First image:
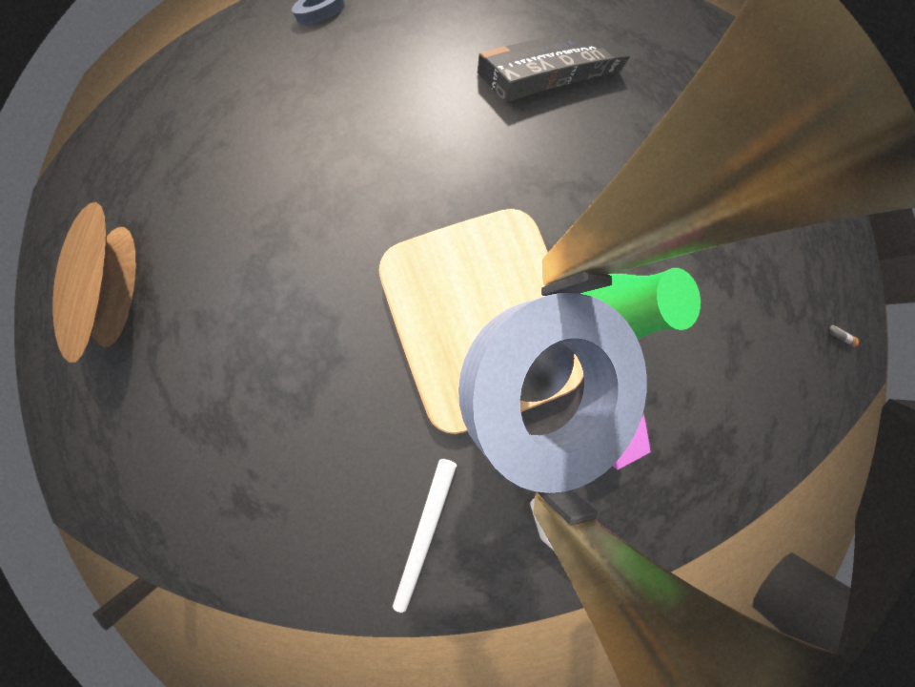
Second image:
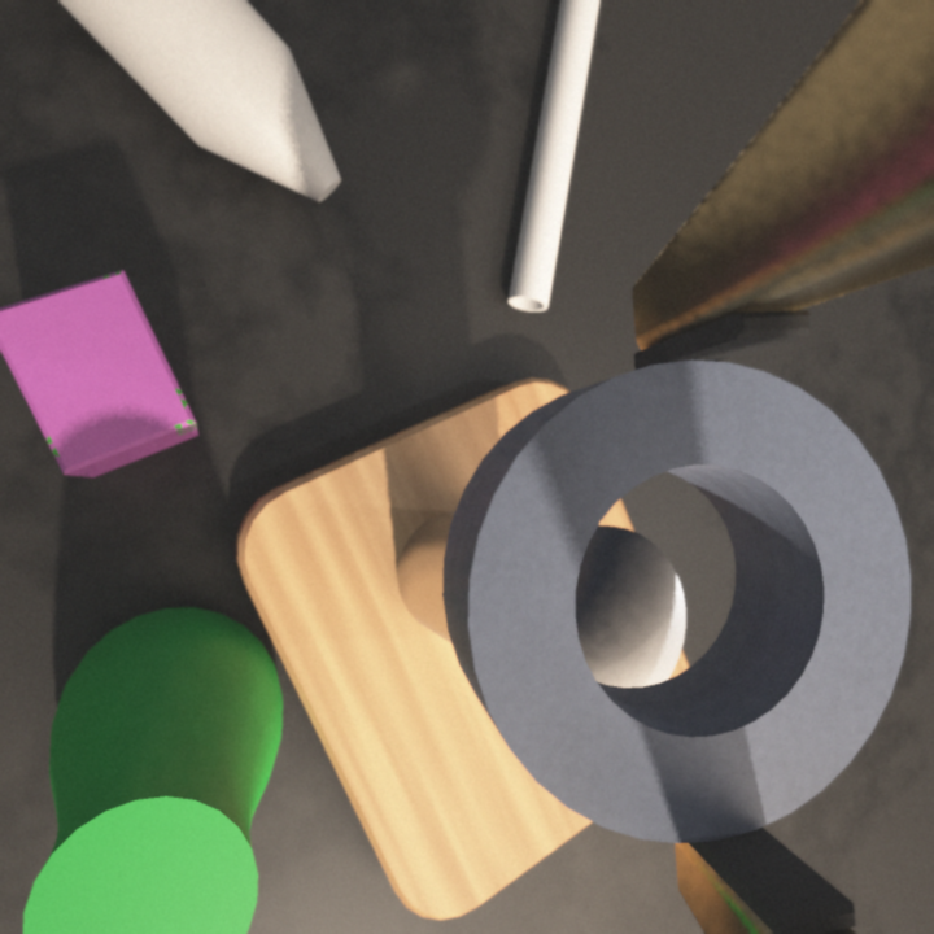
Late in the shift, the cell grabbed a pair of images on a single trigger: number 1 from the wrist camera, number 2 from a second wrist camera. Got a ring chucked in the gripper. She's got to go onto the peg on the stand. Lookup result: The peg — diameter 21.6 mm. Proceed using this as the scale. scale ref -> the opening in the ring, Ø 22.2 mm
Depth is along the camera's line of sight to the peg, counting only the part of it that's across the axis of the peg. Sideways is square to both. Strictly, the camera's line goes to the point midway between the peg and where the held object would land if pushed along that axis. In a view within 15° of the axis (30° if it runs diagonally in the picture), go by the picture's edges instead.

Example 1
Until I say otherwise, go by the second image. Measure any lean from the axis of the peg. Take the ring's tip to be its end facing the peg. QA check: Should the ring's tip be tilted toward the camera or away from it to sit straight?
The tip should be tilted 9° toward the camera.
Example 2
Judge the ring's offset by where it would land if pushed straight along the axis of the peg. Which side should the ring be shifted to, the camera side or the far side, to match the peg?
The far side, 3 mm.
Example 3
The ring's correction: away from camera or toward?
Away from the camera.
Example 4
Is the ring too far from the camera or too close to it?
Too close to the camera, by 3 mm.
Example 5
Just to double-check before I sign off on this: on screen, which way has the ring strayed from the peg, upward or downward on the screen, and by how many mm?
Upward, 6 mm
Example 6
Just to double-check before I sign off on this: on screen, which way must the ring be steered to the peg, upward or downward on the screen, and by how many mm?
Downward, 6 mm
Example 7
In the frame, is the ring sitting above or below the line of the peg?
Above
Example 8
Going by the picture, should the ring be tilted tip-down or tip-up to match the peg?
tip-down
